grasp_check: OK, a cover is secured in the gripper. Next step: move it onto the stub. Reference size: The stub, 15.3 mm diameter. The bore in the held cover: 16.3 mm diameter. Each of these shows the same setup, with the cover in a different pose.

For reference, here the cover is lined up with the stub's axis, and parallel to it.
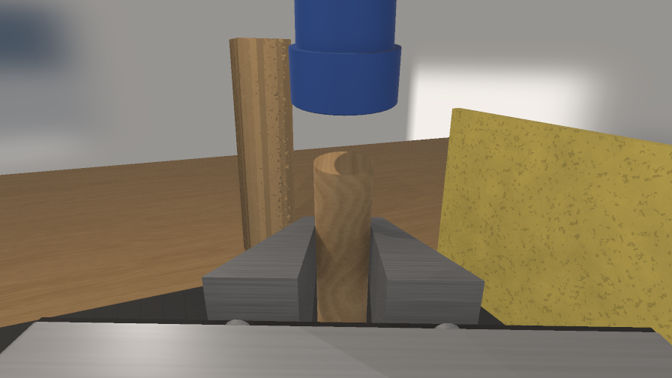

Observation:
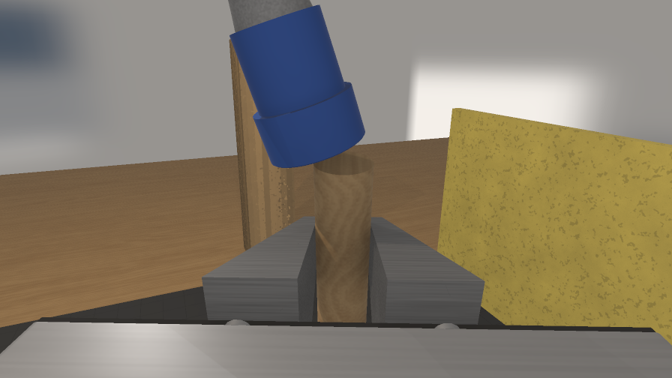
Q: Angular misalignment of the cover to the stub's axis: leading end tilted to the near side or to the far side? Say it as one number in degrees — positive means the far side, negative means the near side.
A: -3

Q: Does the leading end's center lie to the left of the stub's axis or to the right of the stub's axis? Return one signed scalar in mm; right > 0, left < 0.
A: -6
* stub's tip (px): [343, 162]

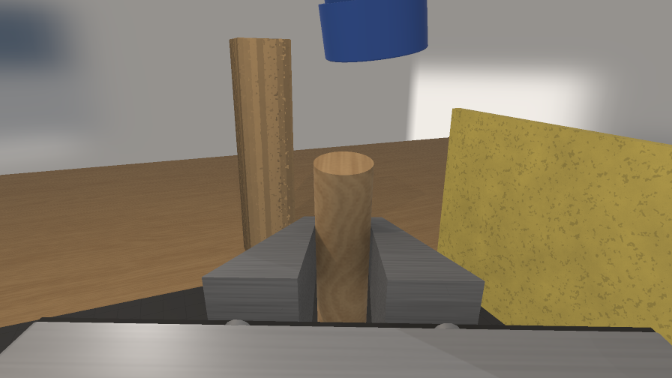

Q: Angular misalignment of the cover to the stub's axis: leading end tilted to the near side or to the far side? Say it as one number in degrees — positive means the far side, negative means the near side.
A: 0

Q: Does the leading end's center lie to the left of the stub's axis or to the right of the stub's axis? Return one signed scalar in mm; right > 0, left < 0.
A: 7
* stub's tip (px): [343, 162]

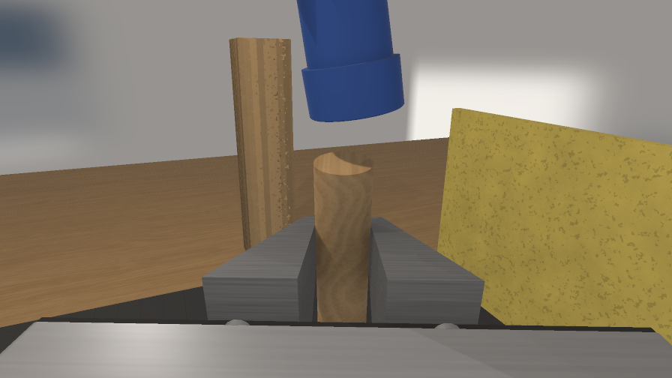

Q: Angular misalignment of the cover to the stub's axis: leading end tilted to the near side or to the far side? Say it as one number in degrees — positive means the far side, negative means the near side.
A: -5

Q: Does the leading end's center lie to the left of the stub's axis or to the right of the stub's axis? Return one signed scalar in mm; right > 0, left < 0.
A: 3
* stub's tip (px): [343, 162]

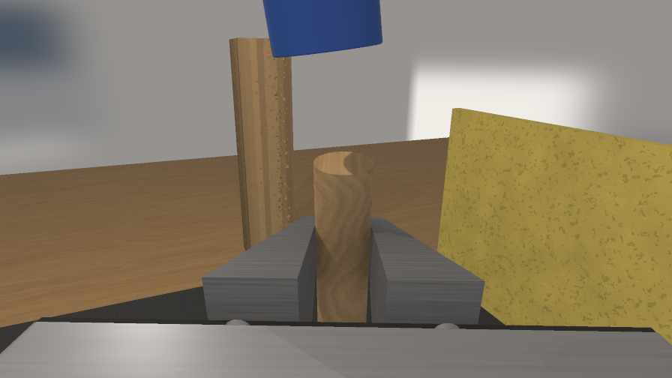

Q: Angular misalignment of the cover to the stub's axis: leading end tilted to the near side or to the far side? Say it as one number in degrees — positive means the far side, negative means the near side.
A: -5

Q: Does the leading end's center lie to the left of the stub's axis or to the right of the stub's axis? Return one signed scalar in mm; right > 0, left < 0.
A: -4
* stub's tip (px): [343, 162]

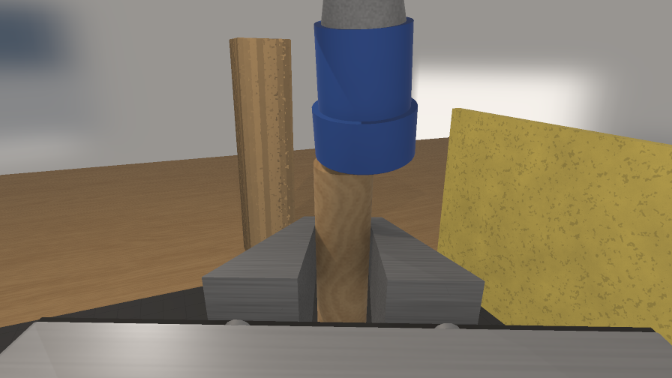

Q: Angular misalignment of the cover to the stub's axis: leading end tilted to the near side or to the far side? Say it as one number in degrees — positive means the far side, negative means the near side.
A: 4

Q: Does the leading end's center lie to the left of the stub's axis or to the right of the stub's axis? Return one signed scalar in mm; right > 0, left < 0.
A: 5
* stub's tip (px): [343, 162]

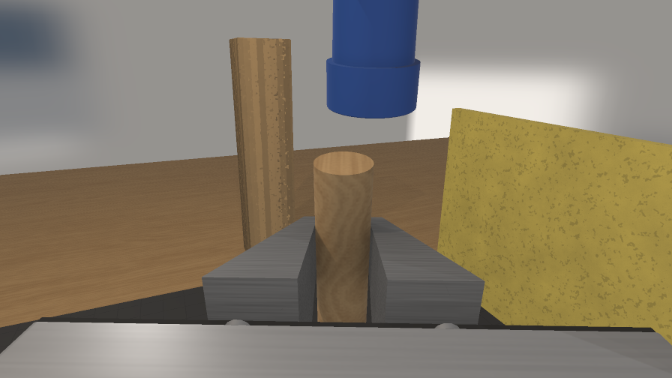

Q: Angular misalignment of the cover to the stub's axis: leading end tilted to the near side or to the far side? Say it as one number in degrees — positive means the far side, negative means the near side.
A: 0

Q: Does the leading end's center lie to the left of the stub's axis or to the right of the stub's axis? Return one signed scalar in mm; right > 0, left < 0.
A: 7
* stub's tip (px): [343, 162]

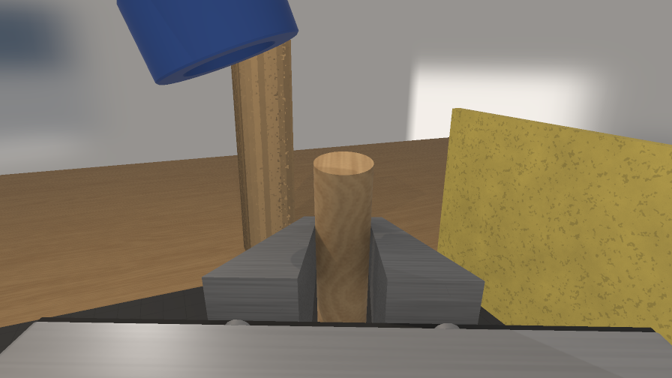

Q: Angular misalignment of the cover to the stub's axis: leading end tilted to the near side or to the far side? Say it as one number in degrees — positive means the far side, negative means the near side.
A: -11

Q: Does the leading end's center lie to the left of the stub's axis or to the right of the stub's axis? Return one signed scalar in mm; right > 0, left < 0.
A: -22
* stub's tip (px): [343, 162]
